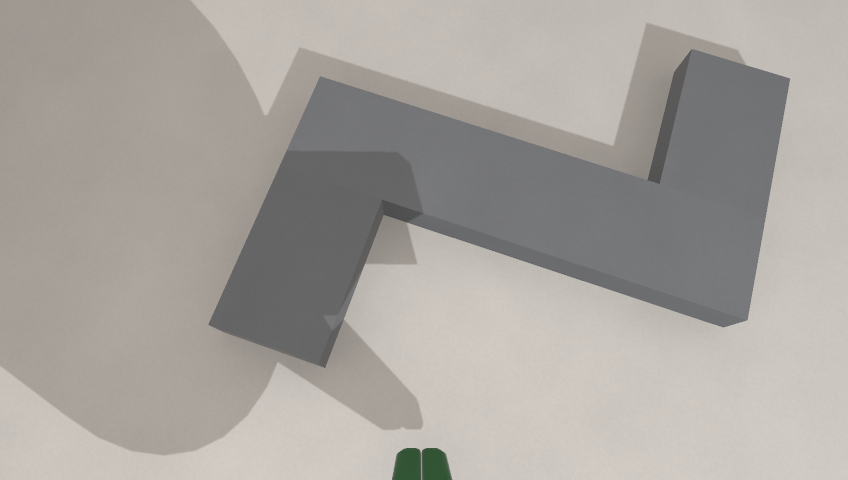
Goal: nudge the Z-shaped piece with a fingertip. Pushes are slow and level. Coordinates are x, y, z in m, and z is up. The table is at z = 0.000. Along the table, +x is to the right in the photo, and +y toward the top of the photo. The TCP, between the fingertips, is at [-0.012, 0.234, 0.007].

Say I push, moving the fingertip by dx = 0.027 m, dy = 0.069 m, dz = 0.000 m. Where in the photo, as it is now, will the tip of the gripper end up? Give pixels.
[524, 177]

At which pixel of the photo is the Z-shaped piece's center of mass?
[518, 199]

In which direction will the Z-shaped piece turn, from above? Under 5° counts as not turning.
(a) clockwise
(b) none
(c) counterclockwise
b

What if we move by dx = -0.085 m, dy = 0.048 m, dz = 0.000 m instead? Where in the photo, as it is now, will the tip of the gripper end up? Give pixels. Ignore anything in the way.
[80, 253]
